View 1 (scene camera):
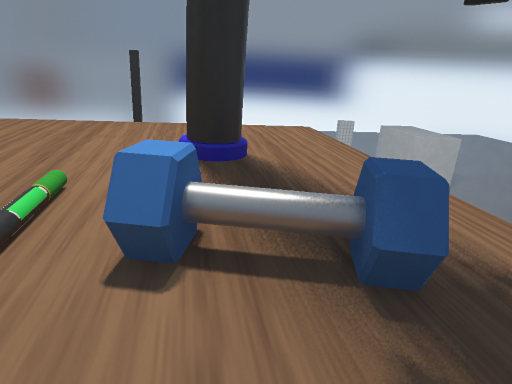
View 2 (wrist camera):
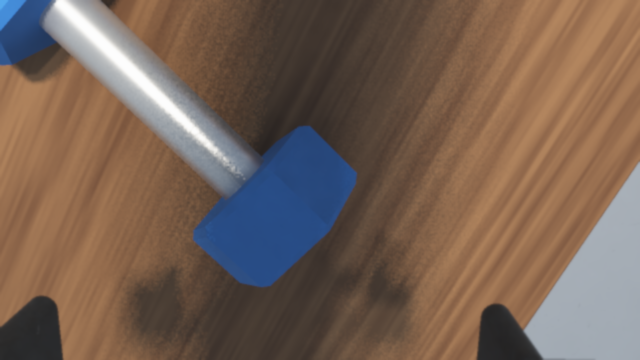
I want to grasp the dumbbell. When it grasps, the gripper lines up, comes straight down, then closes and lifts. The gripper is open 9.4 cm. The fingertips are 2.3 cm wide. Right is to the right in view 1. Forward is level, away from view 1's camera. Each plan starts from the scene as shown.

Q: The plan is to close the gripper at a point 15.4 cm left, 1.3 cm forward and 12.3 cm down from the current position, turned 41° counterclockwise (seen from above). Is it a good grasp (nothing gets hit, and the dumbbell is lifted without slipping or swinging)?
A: No

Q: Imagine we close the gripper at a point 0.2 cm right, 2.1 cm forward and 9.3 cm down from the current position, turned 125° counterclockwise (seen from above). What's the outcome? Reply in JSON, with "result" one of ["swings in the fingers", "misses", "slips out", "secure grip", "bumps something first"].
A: {"result": "slips out"}
